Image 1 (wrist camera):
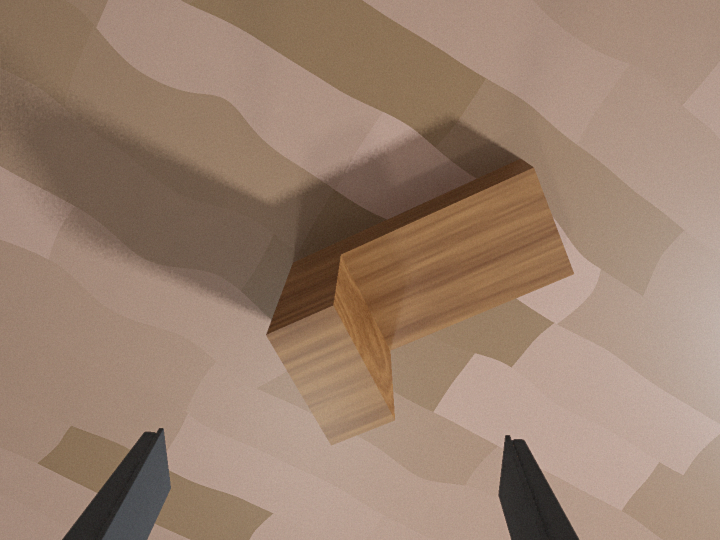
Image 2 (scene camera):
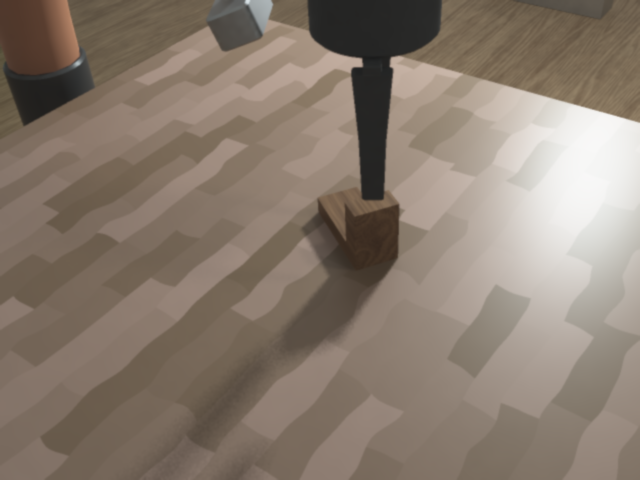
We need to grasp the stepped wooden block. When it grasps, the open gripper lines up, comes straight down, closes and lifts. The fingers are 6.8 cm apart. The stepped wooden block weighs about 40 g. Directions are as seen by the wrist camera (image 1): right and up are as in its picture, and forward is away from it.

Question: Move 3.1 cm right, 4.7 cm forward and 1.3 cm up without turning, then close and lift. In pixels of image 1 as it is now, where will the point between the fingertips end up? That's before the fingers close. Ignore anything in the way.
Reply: (450, 362)

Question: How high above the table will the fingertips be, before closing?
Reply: 3.3 cm

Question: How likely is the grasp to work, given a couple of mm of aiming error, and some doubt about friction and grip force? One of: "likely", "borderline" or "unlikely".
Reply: unlikely
